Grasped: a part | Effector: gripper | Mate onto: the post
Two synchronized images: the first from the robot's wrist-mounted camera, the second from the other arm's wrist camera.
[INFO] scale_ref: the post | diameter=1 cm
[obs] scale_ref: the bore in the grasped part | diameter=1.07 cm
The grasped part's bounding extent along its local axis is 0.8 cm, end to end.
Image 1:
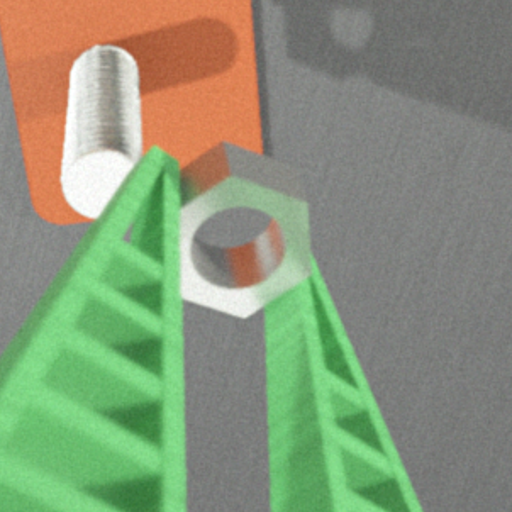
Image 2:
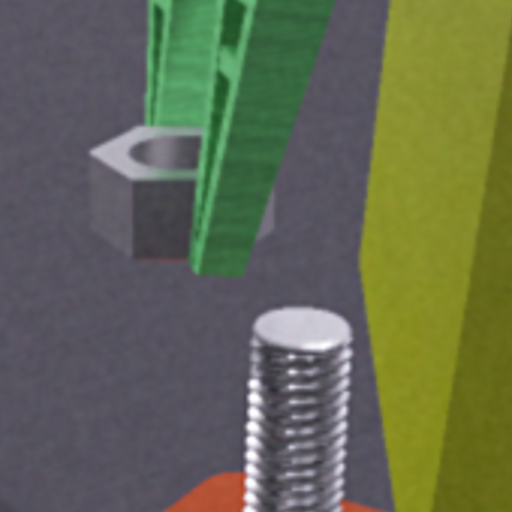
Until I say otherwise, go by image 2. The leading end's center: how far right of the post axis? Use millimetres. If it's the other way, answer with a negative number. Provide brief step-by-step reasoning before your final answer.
Leading end at (181, 232), post at (302, 326)
Gap along the axis ≈ 6.3 mm
Pushed straight on, it lands at (180, 289)
Its miss has a component of 122.4 px left
Scale that way ≈ 9.98 px/mm
Offset = 122.4 / 9.98 = 12.3 mm
So: -12.3

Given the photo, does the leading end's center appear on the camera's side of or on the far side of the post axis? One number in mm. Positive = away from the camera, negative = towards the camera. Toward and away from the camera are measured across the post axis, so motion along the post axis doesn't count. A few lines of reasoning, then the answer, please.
Image 2: leading end at (181, 232), post at (302, 326)
Image 1: leading end at (229, 208), post at (102, 185)
Let g be the gap along the axis, d the offset away from image 2's camera, and s the offset to the right in image 2
s ≈ -12.3 mm
In image 2 it looks 8.9 mm out along the axis: 0.92 g + 0.4 d + 0.01 s = 8.9
In image 1 it looks 14.9 mm across the axis (right is positive): 0.61 d - 0.79 s = 14.9
Solving: g = 6.1 mm, d = 8.5 mm
So: 8.5

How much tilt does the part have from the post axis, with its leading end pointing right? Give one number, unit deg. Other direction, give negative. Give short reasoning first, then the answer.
Leading end at (181, 232)
10 mm back along its center line: (181, 137)
If it were straight, that would be at (183, 137)
The difference has a component of 2.1 px left
At about 10.1 px/mm, that's 2.1 / 10.1 = 0.2 mm
Its rear end leans asin(0.2 / 10) = 1° that way, so its leading end points right
So: 1
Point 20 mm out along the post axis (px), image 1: (99, 284)
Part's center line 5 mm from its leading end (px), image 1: (234, 231)
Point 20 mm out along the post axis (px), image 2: (311, 131)
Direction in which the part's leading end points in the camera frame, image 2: [0.02, 0.90, 0.44]
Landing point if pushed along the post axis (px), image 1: (224, 181)

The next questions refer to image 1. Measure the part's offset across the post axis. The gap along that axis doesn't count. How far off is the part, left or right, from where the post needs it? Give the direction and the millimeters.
14.9 mm right

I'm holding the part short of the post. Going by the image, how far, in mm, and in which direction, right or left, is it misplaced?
14.9 mm, right
